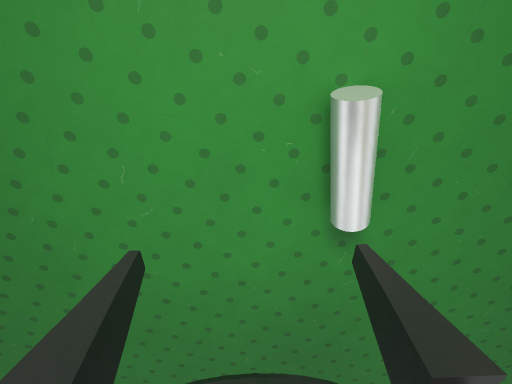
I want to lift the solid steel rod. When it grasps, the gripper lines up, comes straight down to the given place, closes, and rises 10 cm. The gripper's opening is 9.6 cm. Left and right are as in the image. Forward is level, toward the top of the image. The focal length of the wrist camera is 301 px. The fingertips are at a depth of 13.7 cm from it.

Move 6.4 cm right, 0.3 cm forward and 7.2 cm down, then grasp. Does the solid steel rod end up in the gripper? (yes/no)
yes
